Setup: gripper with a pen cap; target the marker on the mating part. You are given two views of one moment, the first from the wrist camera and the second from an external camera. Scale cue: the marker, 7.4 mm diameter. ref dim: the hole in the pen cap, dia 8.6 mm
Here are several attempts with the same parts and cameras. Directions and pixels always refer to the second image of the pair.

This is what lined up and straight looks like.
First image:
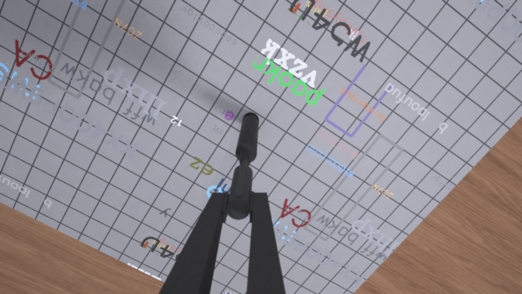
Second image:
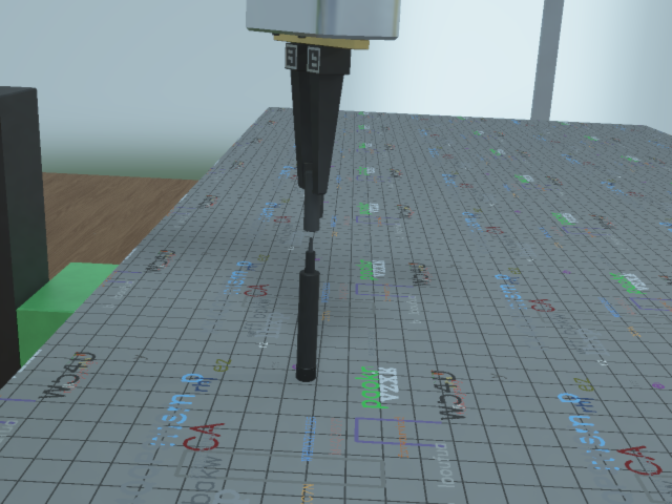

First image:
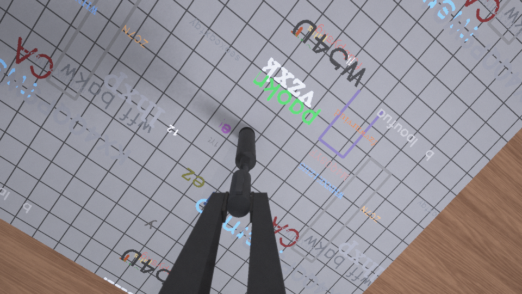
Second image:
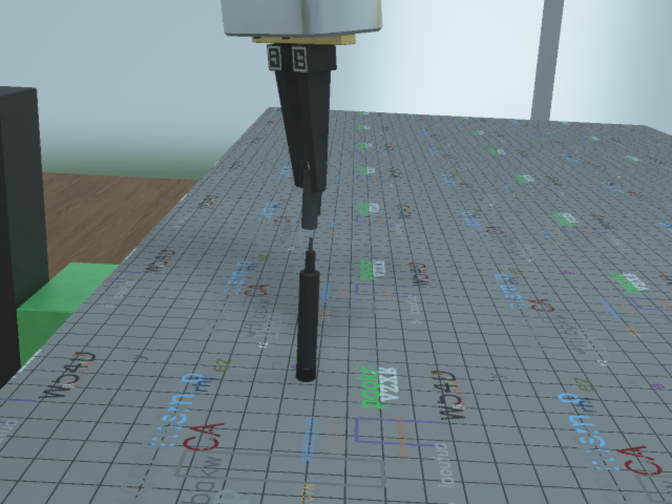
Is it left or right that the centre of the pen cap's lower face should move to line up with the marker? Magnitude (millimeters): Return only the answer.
right, 1.5 mm
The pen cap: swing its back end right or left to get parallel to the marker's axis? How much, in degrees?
0°
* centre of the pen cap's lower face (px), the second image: (309, 227)
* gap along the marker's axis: 6.7 mm

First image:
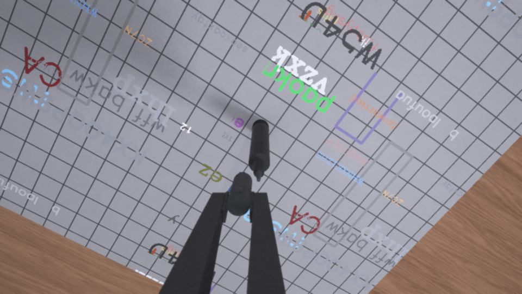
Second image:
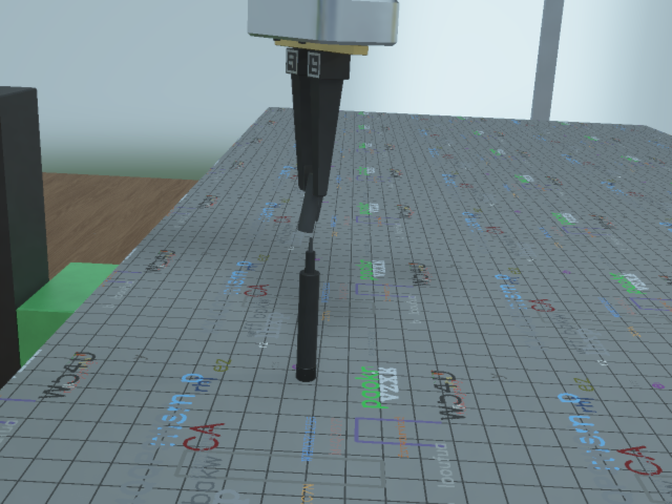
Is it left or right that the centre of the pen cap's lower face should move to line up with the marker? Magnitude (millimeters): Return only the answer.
right, 4.3 mm
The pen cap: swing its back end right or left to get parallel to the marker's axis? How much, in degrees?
left, 10°
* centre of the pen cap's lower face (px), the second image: (305, 231)
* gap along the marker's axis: 2.4 mm
